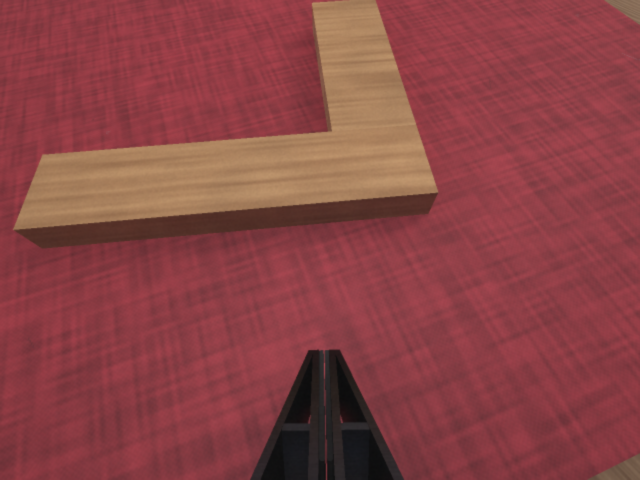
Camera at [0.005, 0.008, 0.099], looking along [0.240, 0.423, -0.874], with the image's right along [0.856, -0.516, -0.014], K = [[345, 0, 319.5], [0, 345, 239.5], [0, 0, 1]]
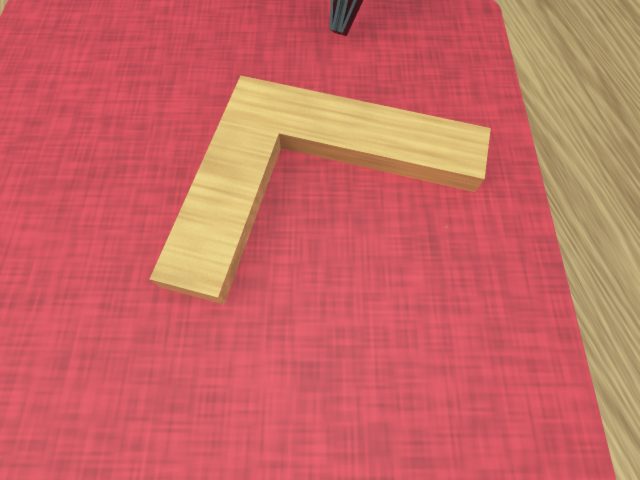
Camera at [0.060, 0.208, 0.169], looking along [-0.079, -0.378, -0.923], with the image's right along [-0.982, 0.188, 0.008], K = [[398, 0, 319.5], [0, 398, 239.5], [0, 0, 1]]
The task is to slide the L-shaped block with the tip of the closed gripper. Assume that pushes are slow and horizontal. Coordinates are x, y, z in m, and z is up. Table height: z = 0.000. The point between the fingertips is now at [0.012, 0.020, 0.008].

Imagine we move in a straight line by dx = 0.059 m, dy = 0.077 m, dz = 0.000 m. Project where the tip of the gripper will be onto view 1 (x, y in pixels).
[351, 106]

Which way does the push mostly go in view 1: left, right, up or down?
up

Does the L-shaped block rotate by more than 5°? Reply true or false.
true

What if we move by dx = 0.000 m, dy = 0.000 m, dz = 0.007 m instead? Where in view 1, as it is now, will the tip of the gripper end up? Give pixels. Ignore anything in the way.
[324, 368]
